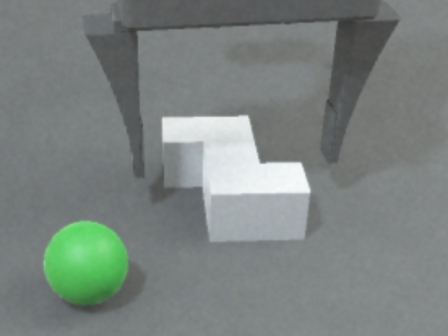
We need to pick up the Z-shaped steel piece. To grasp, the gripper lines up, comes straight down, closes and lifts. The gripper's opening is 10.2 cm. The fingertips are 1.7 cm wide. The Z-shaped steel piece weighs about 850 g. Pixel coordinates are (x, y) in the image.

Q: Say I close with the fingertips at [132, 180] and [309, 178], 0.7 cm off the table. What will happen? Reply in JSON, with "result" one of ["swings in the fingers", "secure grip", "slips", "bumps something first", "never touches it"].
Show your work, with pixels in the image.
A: Way in: clear.
The fingers overlap it by 2.4 cm from their tips.
Width at the pads: 5.0 cm
Once gripped, the pads press on it head-on.
Weight: about 850 g
Center of mass: [229, 175], 1.6 cm horizontally from the middle of where it's gripped
The pads can hold that.
Answer: {"result": "secure grip"}
